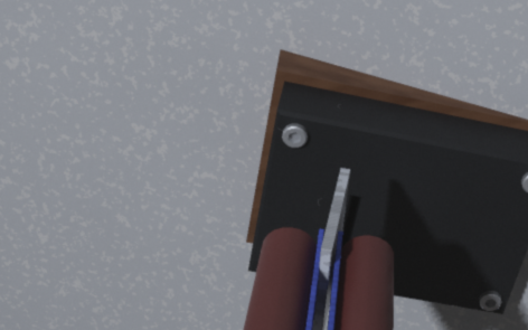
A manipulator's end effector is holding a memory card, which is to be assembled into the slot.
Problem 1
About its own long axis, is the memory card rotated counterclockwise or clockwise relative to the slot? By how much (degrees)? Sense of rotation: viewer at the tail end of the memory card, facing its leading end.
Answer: counterclockwise, 5.4°
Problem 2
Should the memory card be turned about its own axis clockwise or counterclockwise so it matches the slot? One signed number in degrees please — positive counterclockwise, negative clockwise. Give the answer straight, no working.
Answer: -5.4
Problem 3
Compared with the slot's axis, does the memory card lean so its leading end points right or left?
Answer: right
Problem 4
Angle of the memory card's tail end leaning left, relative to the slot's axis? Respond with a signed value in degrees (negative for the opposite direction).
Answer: 3.6
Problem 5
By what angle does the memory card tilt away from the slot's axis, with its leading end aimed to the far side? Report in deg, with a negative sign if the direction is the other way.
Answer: 3.2
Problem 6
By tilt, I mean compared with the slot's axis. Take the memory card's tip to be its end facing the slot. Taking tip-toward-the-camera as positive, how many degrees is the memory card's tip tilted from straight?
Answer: -3.2 degrees
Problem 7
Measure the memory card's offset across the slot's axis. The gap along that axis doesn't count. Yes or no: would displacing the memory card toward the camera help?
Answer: No
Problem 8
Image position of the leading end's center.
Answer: (340, 213)
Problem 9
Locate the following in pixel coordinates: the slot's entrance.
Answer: (347, 235)
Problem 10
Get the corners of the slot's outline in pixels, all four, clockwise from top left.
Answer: (352, 197), (361, 199), (343, 270), (334, 269)
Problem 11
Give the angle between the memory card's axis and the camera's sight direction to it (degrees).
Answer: 32.4°
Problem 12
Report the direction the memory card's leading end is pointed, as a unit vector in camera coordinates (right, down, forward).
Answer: [0.02, -0.45, 0.89]
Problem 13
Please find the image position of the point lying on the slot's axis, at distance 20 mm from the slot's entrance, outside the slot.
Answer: (343, 283)
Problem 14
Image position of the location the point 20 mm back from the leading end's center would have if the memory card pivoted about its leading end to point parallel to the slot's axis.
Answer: (334, 269)
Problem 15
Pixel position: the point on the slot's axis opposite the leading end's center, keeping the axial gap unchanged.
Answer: (342, 296)
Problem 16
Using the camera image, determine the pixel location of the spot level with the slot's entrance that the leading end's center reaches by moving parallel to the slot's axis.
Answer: (345, 157)
